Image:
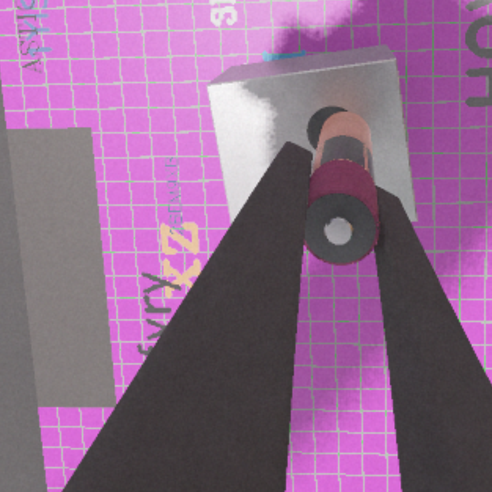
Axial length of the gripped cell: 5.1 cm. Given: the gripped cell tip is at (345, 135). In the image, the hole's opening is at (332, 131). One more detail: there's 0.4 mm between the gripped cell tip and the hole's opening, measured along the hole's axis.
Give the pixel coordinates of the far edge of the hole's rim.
(332, 156)

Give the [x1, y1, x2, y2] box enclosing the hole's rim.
[306, 106, 359, 156]

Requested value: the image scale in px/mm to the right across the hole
3.5

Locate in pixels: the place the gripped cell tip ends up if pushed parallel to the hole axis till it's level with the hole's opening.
(345, 134)

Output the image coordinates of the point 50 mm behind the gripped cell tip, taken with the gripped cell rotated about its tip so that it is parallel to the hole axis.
(348, 232)

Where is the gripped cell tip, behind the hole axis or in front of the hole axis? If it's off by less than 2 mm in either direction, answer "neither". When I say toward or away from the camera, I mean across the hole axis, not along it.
neither
